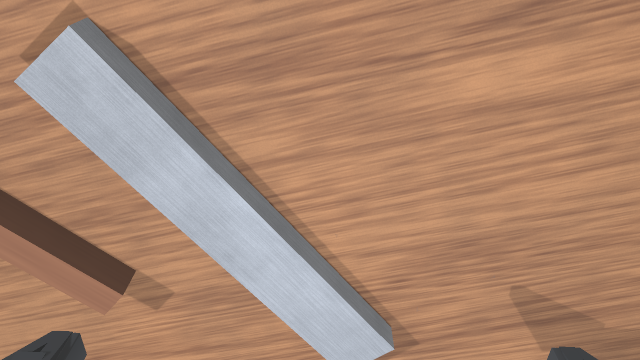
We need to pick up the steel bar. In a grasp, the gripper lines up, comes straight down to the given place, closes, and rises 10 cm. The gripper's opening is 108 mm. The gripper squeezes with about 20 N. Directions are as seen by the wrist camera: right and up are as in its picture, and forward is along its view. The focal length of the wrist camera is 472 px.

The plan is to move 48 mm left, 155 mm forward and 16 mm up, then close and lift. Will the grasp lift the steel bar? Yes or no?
No

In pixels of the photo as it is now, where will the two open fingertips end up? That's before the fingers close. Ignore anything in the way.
(135, 219) and (327, 225)

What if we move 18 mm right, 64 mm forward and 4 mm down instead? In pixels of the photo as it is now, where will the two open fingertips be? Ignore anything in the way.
(220, 293) and (512, 302)
